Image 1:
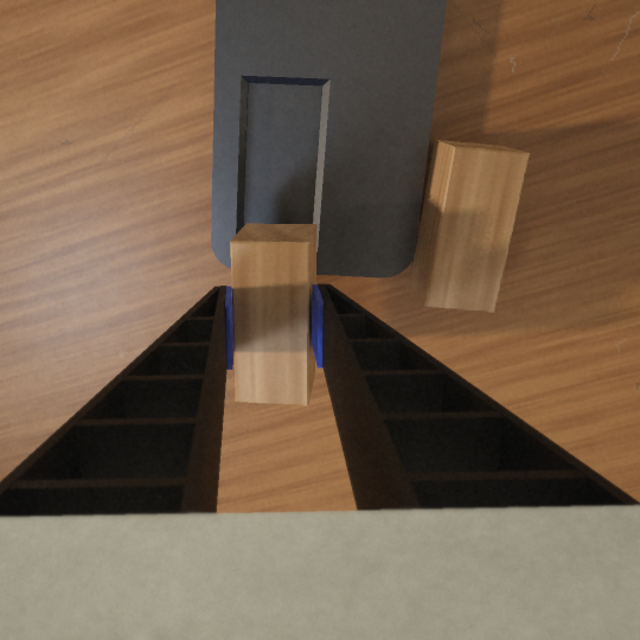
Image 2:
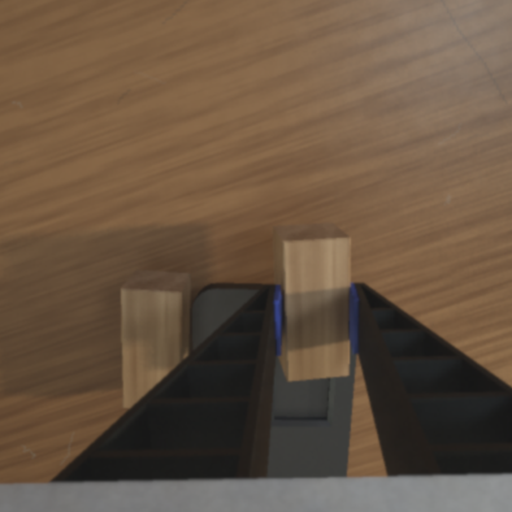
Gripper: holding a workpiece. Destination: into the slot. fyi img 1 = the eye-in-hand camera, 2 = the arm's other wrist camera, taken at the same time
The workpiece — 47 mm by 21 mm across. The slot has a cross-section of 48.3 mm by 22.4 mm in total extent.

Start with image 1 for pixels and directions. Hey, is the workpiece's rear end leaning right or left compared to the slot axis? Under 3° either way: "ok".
Left
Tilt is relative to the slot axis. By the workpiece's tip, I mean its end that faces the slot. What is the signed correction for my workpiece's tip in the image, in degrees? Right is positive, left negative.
-7°
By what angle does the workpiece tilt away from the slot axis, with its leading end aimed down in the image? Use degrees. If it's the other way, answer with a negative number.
0
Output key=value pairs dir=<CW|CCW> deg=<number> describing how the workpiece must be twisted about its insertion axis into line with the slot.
dir=CW deg=4
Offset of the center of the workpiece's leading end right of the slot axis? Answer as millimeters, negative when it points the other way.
1.1
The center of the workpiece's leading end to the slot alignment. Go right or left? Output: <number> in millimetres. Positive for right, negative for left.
-1.1
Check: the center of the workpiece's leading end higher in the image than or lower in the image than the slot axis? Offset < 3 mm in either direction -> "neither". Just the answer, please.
Lower
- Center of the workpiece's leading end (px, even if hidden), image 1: (282, 299)
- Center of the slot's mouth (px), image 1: (280, 167)
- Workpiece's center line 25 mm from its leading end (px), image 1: (270, 326)
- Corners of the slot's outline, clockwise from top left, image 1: (247, 82), (323, 85), (311, 246), (241, 242)
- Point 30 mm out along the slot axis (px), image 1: (280, 180)
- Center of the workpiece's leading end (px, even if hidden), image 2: (303, 289)
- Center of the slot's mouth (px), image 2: (303, 370)
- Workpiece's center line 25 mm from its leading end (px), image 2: (317, 311)
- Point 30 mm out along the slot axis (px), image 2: (308, 406)
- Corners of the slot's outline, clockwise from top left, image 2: (277, 313), (334, 314), (327, 422), (274, 422)
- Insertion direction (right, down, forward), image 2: [-0.05, -0.33, 0.94]
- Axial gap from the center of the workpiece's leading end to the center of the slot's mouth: 13.3 mm
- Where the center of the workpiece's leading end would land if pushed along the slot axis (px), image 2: (301, 278)
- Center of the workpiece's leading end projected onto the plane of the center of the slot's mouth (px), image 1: (282, 286)
